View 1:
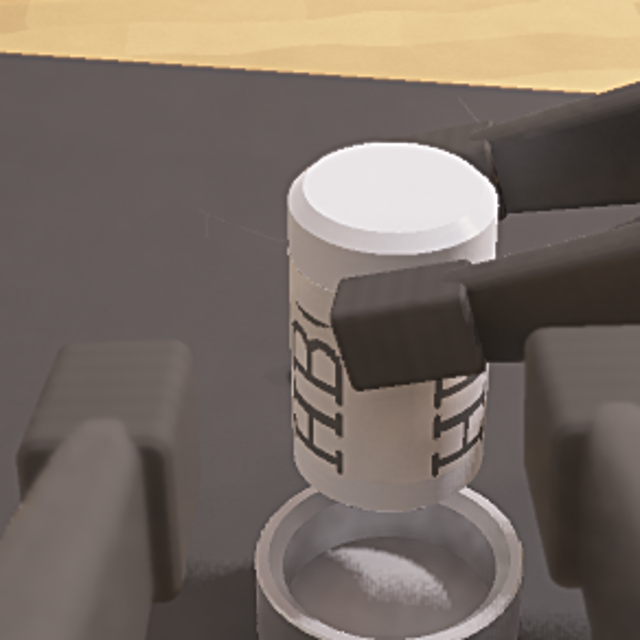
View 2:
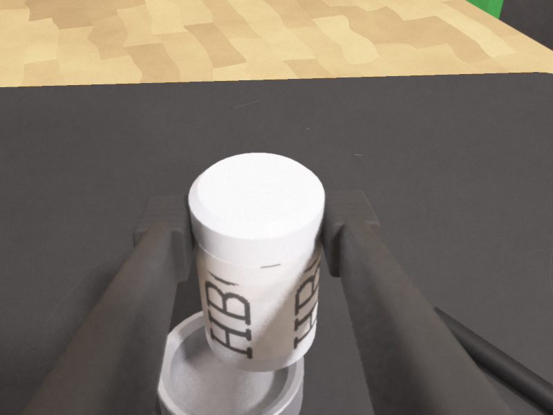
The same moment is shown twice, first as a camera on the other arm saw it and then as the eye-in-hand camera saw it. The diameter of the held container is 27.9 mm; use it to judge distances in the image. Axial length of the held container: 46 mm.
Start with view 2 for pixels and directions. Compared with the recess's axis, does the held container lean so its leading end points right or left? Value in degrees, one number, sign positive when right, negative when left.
0
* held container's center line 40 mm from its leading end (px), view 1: [392, 227]
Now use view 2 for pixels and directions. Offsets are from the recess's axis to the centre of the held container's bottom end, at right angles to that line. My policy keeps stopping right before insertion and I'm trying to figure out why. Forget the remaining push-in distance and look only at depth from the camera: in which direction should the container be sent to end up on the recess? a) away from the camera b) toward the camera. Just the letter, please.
b
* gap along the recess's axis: 10.6 mm
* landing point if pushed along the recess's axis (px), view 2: [261, 355]
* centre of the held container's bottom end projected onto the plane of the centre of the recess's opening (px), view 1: [387, 514]
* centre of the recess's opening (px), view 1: [389, 553]
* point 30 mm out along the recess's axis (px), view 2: [222, 283]
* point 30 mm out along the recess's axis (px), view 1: [393, 390]
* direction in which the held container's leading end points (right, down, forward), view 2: [0.00, 0.77, 0.63]
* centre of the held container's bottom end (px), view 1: [388, 460]
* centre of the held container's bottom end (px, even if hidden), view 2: [260, 330]
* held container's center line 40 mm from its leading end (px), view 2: [257, 209]
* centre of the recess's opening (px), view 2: [229, 361]
